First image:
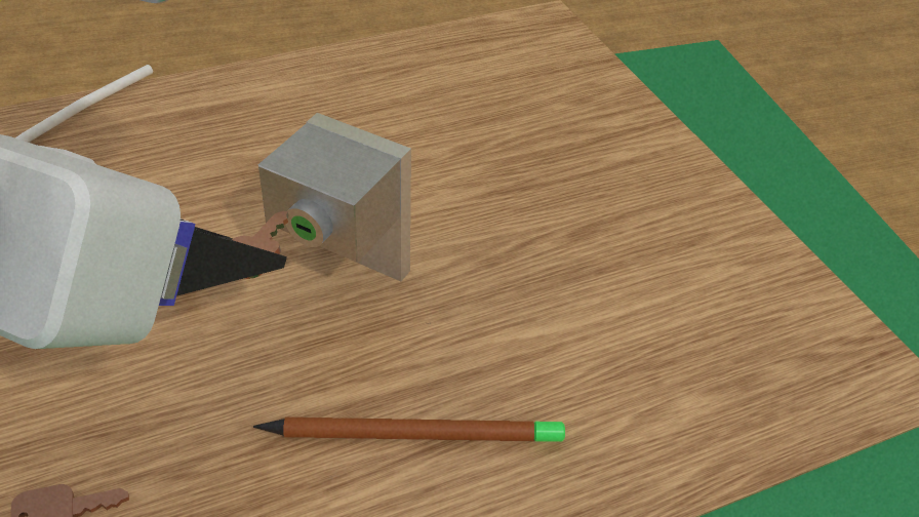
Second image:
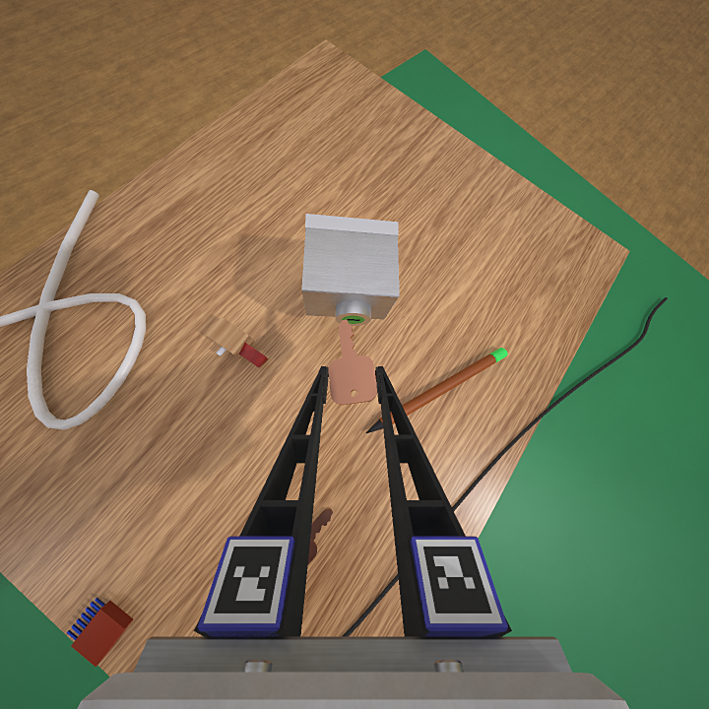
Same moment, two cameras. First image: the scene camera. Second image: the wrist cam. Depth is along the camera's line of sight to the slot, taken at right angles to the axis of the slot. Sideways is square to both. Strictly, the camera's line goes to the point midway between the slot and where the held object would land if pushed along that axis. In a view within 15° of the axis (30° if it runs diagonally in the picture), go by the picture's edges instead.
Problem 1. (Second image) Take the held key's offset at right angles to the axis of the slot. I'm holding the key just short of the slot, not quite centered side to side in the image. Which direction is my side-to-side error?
Leftward.
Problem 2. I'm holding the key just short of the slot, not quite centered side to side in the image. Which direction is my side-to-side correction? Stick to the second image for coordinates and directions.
Rightward.
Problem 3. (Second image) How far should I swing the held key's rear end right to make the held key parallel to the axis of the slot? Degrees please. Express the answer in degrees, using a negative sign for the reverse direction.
-8
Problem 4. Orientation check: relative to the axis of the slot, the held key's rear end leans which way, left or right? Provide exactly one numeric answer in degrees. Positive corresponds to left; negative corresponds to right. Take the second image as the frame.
-8
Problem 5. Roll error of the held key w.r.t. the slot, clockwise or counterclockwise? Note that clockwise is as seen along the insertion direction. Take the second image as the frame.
counterclockwise
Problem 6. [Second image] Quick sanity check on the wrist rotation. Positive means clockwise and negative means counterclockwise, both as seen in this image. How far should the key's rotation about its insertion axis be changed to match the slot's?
11°
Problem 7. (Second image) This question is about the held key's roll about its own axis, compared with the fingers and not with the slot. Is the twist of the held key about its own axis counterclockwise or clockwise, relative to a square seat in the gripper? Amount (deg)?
counterclockwise, 5 degrees
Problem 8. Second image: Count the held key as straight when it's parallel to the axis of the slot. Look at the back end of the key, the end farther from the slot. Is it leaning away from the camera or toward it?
Toward it
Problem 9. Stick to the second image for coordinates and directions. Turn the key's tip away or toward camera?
toward
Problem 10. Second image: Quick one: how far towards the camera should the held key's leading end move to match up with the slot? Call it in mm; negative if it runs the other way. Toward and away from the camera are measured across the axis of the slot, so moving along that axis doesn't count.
-11
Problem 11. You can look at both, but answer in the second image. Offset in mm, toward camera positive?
11 mm
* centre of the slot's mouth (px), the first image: (303, 228)
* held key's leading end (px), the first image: (286, 213)
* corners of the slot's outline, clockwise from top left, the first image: (296, 222), (310, 229), (311, 233), (296, 227)
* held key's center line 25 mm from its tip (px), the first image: (258, 243)
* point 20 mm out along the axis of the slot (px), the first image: (278, 252)
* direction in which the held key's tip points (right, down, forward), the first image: [0.36, -0.57, 0.74]
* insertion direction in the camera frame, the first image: [0.48, -0.59, 0.64]
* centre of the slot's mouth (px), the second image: (353, 319)
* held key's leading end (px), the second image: (345, 320)
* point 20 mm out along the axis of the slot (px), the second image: (352, 350)
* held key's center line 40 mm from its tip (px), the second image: (353, 387)
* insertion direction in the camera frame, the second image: [0.02, -0.97, 0.23]
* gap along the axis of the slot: 5 mm
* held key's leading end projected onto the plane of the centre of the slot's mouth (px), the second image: (345, 313)
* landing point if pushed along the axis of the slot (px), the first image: (291, 208)
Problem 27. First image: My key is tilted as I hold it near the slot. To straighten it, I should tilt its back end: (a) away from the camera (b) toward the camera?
a
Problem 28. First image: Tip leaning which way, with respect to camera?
Away from the camera.
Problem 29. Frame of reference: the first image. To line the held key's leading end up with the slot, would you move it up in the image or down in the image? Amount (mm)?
down, 11 mm
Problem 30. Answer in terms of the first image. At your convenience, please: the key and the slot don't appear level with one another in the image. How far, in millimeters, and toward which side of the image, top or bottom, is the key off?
Toward the top, 11 mm
